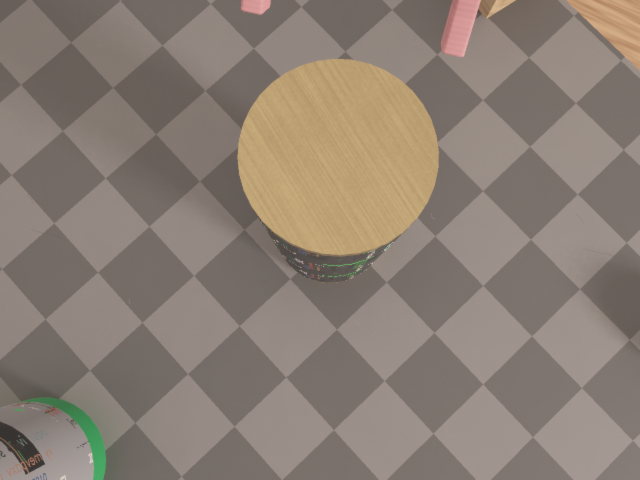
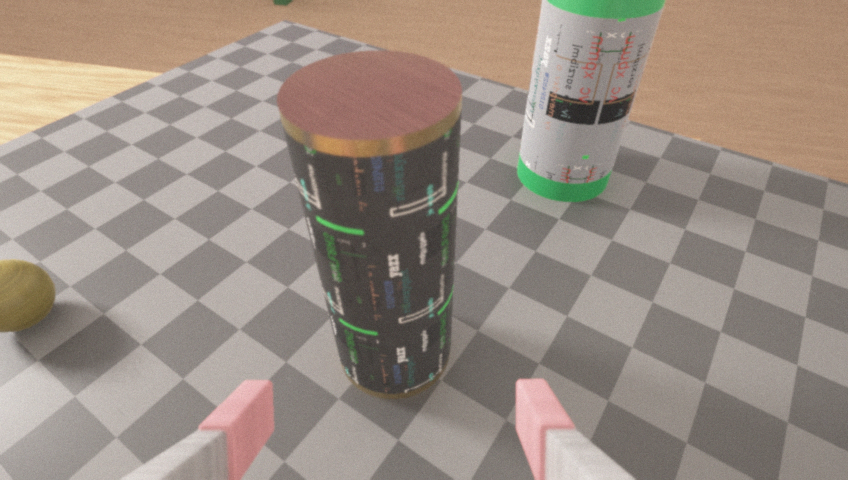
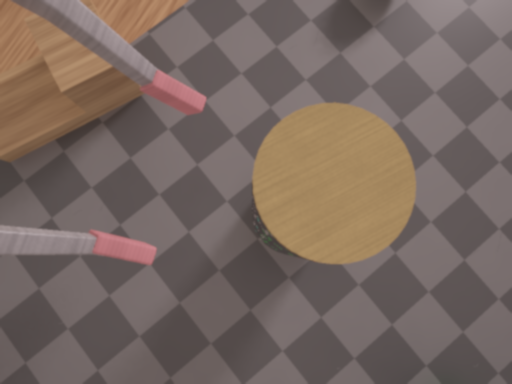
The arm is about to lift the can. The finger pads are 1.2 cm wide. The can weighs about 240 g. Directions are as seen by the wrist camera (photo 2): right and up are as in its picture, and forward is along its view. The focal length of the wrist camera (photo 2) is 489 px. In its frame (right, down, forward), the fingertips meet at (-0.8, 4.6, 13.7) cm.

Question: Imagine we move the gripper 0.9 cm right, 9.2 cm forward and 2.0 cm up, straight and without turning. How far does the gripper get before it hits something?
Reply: About 5.8 cm

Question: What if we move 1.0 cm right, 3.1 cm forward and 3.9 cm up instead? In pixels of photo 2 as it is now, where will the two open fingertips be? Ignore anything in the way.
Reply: (330, 262) and (527, 261)

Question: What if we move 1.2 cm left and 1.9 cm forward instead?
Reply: (252, 386) and (465, 385)

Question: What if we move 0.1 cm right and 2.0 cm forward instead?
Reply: (294, 385) and (506, 384)

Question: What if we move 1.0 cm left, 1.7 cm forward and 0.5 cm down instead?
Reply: (258, 403) and (474, 403)

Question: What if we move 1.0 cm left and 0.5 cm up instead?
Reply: (237, 389) and (480, 388)

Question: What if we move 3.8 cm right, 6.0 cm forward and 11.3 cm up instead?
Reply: (412, 74) and (581, 72)

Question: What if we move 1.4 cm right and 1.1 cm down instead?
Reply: (321, 444) and (564, 444)

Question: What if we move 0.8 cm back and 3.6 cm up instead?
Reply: (264, 281) and (521, 279)
